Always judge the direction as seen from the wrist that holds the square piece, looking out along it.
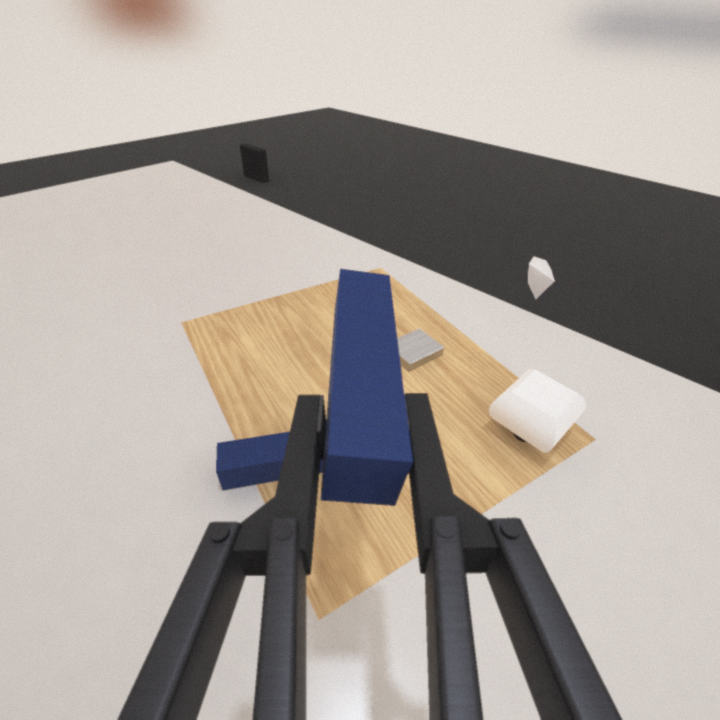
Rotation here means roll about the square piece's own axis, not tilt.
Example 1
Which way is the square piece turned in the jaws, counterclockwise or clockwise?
clockwise
